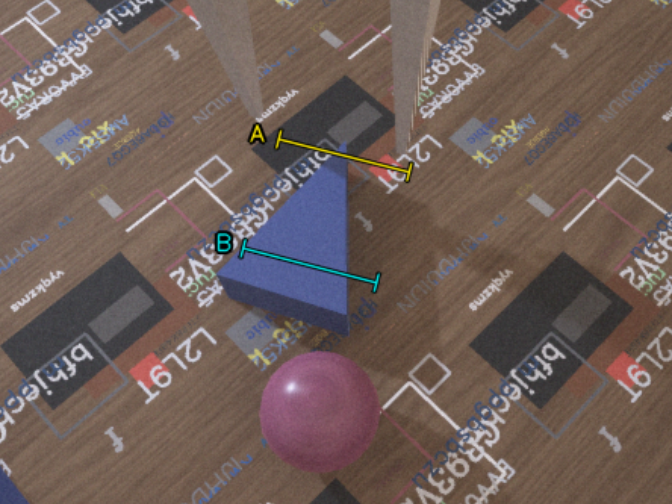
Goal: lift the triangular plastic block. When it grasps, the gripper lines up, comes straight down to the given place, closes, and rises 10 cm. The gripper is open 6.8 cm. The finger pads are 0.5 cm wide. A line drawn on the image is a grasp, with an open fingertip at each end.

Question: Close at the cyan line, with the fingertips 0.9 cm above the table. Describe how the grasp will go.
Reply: It's held firmly, and lifts cleanly.
